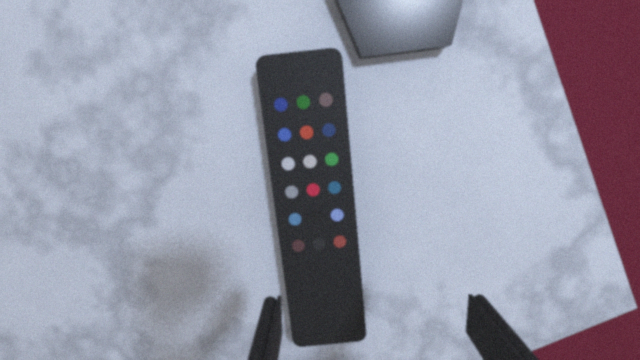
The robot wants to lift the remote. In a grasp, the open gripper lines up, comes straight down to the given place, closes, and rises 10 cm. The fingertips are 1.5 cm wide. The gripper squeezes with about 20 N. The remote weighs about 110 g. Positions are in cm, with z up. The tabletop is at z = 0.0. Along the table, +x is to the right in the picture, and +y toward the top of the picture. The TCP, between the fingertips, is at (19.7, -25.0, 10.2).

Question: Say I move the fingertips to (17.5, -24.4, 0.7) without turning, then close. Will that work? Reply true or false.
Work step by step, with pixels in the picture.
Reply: Open fingertips: (261, 215) and (368, 214)
Their height above the table: 0.7 cm
Way in: clear.
The fingers overlap it by 1.1 cm from their tips.
Width at the pads: 4.6 cm
Once gripped, the pads press on it about 5° from head-on.
Weight: about 110 g
Center of mass: (315, 205), 0.6 cm horizontally from the middle of where it's gripped
The pads can hold that.
Answer: true

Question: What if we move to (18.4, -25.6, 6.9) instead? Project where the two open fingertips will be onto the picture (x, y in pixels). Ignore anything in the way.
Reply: (259, 283) and (405, 282)

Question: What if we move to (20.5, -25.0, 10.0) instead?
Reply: (307, 310) and (487, 308)

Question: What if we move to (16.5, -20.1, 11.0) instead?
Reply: (170, 181) and (384, 179)
